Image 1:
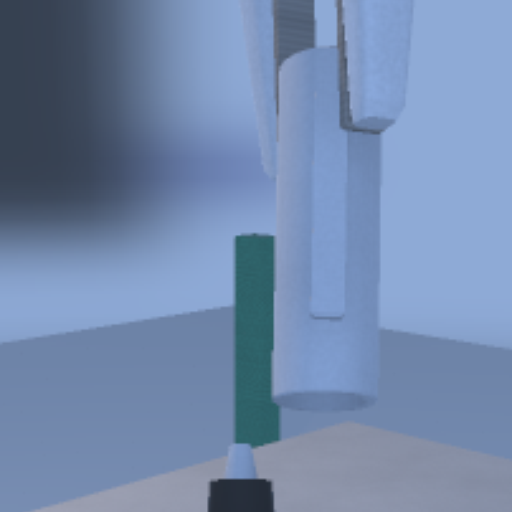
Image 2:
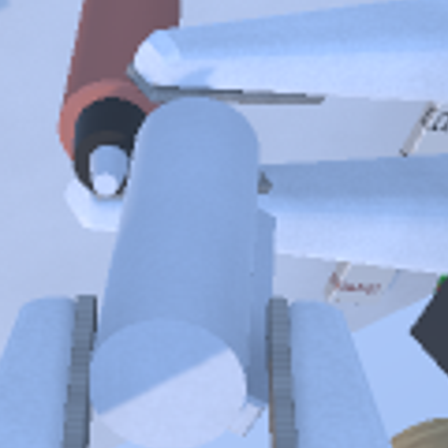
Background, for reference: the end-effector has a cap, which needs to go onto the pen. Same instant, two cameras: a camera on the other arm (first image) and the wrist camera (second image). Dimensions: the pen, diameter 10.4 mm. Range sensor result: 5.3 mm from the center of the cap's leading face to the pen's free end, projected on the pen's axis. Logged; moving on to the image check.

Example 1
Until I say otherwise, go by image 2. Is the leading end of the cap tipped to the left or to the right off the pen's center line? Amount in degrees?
right, 2 degrees
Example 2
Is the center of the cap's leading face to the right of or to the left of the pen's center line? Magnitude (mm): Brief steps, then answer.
Leading end at (197, 152), pen at (105, 185)
Gap along the axis ≈ 5.3 mm
Pushed straight on, it lands at (198, 131)
Its miss has a component of 86.6 px to the right
Scale that way ≈ 8.09 px/mm
Offset = 86.6 / 8.09 = 10.7 mm
=> right, 10.7 mm
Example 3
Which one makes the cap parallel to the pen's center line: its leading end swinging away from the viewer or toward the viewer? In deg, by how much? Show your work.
If it were straight, the cap would be seen about 29° from end-on
It's seen about 27° from end-on
Its rear end leans 29 - 27 = 2° toward the viewer, so its leading end points away from the viewer
=> toward, 2 degrees
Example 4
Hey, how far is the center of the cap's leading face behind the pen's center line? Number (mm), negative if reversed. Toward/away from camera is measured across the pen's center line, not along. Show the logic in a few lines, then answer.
Image 2: leading end at (197, 152), pen at (105, 185)
Image 1: leading end at (324, 402), pen at (240, 444)
Let g be the gap along the axis, d the offset away from image 2's camera, and s the offset to the right in image 2
s ≈ 10.7 mm
In image 2 it looks -5.4 mm out along the axis: 0.51 g + 0.86 d - 0.04 s = -5.4
In image 1 it looks 6.0 mm out along the axis: 0.99 g + 0.04 d + 0.11 s = 6.0
Solving: g = 5.2 mm, d = -8.9 mm
=> -8.9
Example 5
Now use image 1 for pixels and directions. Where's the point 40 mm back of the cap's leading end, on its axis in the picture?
(329, 131)
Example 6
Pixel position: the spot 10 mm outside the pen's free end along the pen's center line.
(240, 378)
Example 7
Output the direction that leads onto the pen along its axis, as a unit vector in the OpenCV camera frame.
[0.00, 1.00, -0.04]
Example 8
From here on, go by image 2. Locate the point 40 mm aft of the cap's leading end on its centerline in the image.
(173, 334)
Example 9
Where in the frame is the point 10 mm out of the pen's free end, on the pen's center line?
(99, 227)
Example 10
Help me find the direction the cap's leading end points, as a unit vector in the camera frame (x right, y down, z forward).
[0.07, -0.52, 0.85]
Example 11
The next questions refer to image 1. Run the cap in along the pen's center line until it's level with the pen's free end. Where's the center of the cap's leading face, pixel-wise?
(325, 438)
